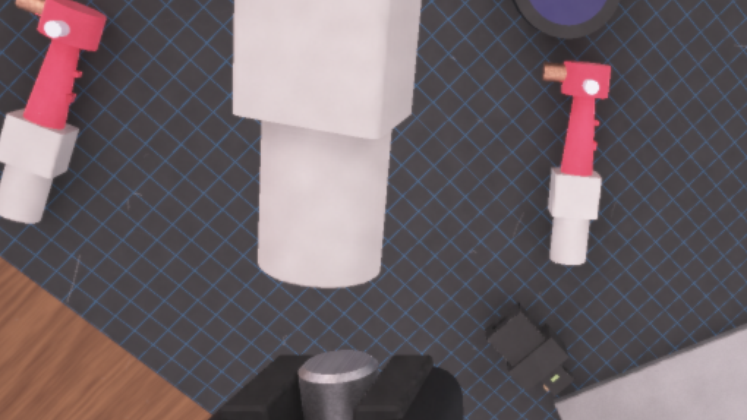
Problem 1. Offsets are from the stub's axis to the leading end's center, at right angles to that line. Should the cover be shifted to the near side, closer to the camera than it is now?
Yes

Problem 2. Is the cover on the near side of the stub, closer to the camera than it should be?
No

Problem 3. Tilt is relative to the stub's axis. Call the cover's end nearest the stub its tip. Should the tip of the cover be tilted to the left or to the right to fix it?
The tip should be tilted to the right.

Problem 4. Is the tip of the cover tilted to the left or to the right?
The tip is tilted to the left.

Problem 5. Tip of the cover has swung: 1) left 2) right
1

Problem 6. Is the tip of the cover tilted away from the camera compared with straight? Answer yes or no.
yes

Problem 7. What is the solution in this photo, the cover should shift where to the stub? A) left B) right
B
